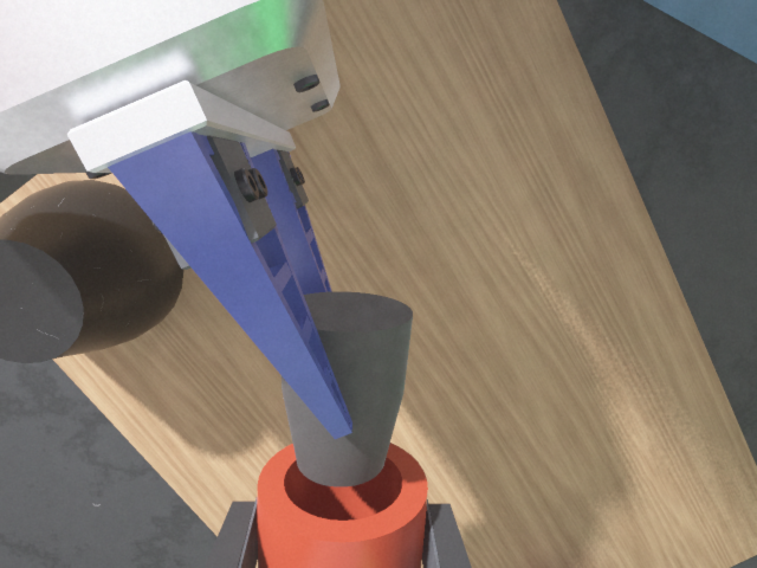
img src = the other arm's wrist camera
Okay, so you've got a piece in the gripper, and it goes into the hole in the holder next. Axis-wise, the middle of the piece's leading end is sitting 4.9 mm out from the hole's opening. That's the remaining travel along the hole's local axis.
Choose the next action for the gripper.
Shift the piece 1.0 mm right and 1.8 mm towards the camera. Then guide it straight in.
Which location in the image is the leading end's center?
(341, 458)
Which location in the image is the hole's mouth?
(343, 478)
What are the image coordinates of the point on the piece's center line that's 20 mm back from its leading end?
(343, 391)
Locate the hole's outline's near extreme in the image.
(342, 520)
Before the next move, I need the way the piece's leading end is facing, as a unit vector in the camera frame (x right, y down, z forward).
[-0.05, 0.97, 0.24]
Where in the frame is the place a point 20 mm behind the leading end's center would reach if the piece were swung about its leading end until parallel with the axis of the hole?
(343, 390)
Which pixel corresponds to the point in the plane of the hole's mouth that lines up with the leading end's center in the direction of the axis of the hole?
(340, 473)
